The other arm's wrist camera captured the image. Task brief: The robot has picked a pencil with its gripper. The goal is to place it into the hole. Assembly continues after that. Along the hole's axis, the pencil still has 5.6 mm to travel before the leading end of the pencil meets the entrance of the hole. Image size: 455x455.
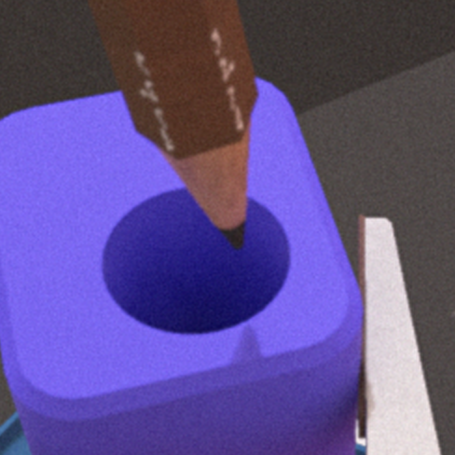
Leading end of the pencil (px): (238, 245)
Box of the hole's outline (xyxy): [101, 186, 290, 334]
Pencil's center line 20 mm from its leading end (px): (187, 80)
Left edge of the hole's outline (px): (101, 265)
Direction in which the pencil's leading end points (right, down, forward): [0.12, 0.63, 0.77]
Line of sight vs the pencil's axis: 40.5°
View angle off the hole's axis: 38.3°
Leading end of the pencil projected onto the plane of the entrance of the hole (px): (240, 284)
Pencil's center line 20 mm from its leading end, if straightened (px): (227, 79)
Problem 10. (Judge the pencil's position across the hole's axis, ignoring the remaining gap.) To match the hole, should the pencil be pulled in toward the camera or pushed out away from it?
Pushed out
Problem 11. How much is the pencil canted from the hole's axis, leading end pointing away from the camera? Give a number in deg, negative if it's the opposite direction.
-1.3
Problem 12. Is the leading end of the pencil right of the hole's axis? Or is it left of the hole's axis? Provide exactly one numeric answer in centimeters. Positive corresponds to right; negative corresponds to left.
0.37
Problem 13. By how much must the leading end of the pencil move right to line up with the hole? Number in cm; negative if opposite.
-0.37
